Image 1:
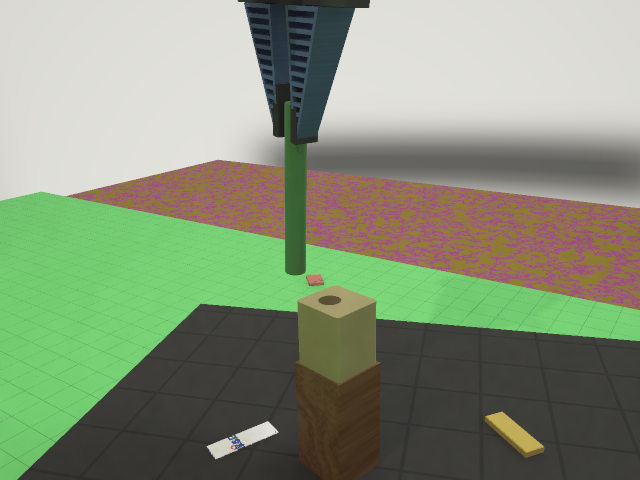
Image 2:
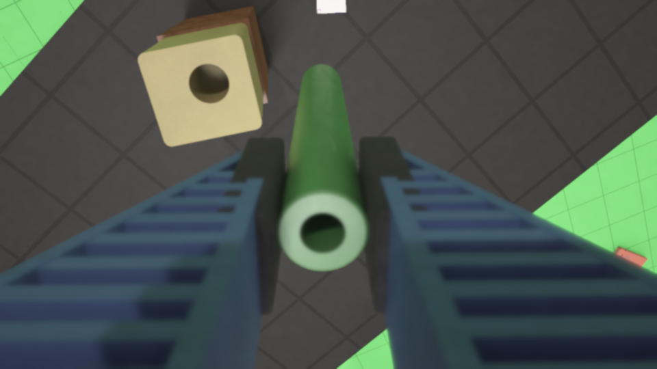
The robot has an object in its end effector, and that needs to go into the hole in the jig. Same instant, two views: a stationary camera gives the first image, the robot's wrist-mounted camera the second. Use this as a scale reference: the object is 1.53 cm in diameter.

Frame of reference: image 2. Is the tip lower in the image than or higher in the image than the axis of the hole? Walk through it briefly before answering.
Tip at (321, 84), hole at (209, 83)
Gap along the axis ≈ 7.9 mm
Pushed straight in, it lands at (319, 80)
Its miss has a component of 1.7 px toward the top of the picture
Scale that way ≈ 2.5 px/mm
Offset = 1.7 / 2.5 = 0.7 mm
Answer: higher
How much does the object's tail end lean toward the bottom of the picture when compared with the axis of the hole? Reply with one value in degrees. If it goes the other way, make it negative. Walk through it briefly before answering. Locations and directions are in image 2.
Tip at (321, 84)
50 mm back along its center line: (321, 118)
If it were straight, that would be at (336, 119)
The difference has a component of 1.1 px toward the top of the picture
At about 3.25 px/mm, that's 1.1 / 3.25 = 0.3 mm
Its tail end leans asin(0.3 / 50) = 0° that way
Answer: 0
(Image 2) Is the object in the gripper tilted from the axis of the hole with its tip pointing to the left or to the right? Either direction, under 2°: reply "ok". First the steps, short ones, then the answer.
Tip at (321, 84)
50 mm back along its center line: (321, 118)
If it were straight, that would be at (336, 119)
The difference has a component of 15.0 px to the left
At about 3.34 px/mm, that's 15.0 / 3.34 = 4.5 mm
Its tail end leans asin(4.5 / 50) = 5° that way, so its tip points to the right
Answer: right
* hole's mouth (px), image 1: (329, 300)
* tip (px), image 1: (295, 270)
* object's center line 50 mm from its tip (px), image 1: (295, 206)
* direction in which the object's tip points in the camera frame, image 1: [-0.02, 0.92, 0.39]
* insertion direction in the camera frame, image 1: [0.02, 0.95, 0.31]
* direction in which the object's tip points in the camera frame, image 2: [-0.01, -0.38, 0.92]
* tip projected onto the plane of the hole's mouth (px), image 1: (295, 280)
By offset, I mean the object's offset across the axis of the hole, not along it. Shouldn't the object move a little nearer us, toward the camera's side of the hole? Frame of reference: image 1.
Yes
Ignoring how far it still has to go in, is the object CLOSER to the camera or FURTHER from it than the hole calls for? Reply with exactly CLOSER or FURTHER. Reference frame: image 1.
FURTHER
